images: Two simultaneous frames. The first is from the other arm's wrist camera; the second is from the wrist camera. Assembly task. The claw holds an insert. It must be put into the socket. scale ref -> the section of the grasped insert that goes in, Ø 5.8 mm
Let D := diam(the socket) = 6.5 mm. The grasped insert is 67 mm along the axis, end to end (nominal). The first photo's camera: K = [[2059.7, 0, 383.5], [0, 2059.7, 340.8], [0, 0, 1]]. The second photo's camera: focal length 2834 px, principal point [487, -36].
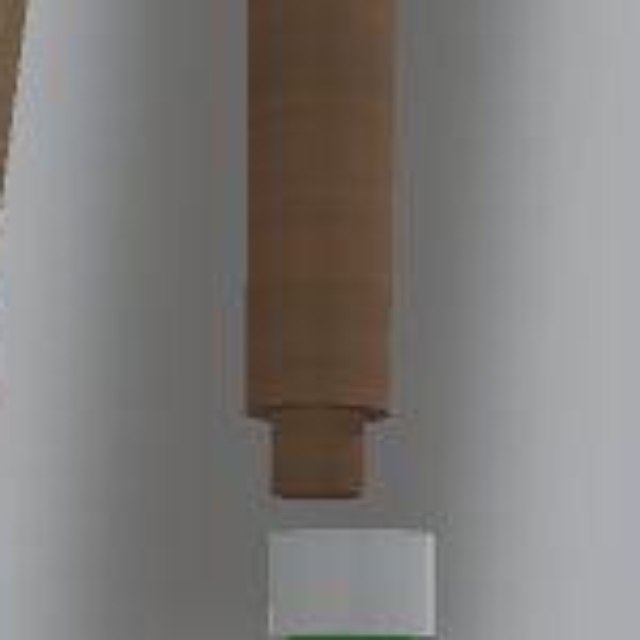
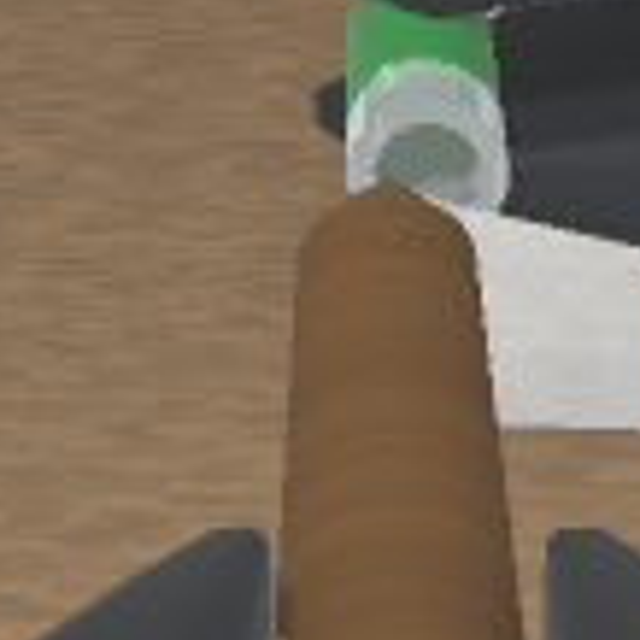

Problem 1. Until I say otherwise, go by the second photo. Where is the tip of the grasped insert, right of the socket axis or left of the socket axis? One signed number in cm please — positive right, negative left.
-0.27
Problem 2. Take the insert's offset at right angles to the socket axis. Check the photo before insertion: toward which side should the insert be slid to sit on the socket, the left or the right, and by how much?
The right, 2.7 mm
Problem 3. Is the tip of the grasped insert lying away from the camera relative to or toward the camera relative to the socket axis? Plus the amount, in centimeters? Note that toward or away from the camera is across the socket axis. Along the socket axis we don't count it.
0.21 cm away
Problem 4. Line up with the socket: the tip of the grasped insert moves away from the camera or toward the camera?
toward
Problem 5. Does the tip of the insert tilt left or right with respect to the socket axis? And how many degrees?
0 deg
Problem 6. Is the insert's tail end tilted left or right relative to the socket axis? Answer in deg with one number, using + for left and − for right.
0
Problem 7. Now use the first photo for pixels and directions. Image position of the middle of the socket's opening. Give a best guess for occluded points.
[351, 534]
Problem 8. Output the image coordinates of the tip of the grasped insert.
[316, 496]
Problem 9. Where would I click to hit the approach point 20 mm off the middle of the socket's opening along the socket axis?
[353, 207]
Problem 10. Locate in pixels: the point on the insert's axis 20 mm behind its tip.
[320, 177]
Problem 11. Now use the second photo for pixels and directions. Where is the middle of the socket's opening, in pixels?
[428, 174]
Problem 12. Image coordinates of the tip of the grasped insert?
[385, 226]
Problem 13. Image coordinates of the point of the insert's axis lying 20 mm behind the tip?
[391, 390]
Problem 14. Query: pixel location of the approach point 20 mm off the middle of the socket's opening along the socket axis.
[439, 330]
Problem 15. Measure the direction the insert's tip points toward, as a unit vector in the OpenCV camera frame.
[-0.05, -0.34, 0.94]
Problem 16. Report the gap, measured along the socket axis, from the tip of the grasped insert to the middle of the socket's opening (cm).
0.25
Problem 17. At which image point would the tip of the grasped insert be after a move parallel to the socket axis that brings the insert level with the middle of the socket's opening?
[385, 208]
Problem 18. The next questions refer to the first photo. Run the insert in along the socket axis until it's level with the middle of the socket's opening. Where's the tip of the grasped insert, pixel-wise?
[316, 537]
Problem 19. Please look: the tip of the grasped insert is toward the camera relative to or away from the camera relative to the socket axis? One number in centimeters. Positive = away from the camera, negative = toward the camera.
0.26
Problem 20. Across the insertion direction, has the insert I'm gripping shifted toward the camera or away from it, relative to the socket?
It has shifted away from the camera.
